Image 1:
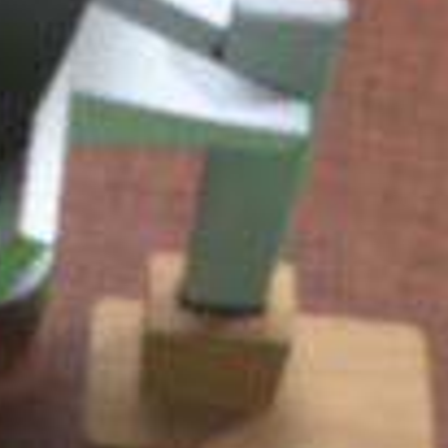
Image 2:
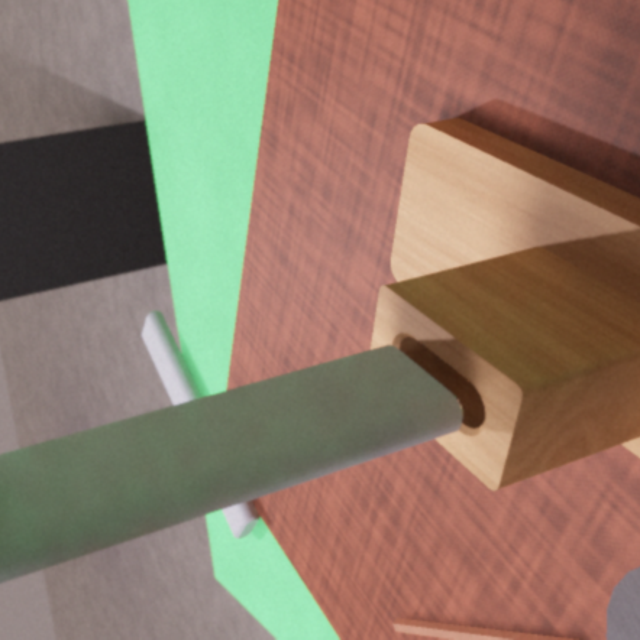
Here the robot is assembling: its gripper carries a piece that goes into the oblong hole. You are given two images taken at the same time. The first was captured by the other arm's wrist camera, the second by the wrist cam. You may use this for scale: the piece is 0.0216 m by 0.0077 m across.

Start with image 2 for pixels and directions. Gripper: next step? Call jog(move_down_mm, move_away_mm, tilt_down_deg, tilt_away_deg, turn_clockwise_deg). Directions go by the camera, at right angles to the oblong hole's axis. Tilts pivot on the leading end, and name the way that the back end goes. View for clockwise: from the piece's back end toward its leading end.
jog(0.1, -0.2, 0, 0, 0)
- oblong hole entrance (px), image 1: (221, 297)
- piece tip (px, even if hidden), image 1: (223, 292)
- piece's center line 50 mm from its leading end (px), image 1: (250, 175)
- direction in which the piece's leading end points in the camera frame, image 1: [-0.03, 0.66, 0.75]
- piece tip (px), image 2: (423, 385)
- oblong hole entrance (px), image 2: (435, 382)
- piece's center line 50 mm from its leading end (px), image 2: (161, 465)
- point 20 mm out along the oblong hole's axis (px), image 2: (338, 412)
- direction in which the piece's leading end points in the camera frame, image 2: [0.92, -0.21, 0.33]
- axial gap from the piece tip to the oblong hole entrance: 2.2 mm
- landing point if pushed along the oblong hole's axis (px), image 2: (434, 382)
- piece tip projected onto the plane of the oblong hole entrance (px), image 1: (222, 296)
